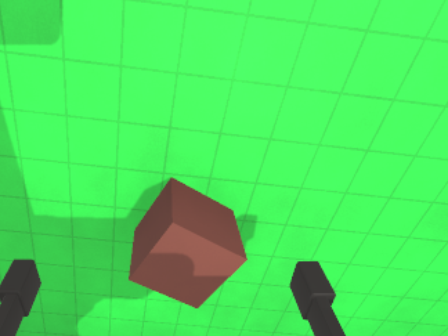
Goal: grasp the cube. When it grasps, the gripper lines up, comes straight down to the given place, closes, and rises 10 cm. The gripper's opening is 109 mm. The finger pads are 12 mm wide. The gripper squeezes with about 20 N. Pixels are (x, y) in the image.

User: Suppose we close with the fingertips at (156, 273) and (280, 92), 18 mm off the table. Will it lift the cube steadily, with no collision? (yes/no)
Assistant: yes
